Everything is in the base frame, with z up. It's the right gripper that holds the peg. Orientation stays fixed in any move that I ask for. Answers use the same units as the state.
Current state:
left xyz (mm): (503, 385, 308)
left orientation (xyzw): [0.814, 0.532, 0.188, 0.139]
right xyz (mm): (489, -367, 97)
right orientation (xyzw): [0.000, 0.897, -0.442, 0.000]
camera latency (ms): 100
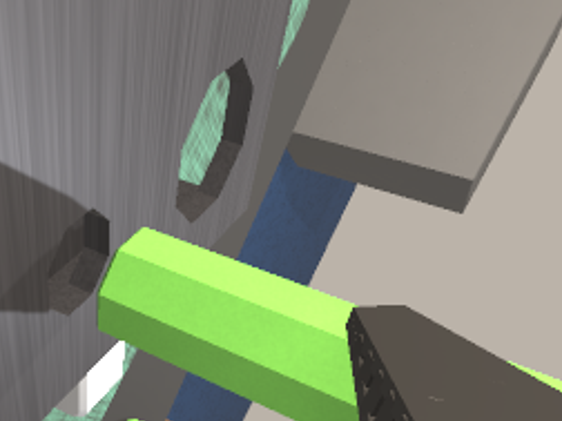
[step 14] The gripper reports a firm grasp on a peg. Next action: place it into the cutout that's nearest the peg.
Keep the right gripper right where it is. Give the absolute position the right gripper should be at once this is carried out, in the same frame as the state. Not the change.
(489, -367, 97)
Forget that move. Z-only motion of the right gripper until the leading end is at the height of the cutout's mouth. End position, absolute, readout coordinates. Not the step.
(489, -367, 85)
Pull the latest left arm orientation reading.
[0.814, 0.532, 0.188, 0.139]
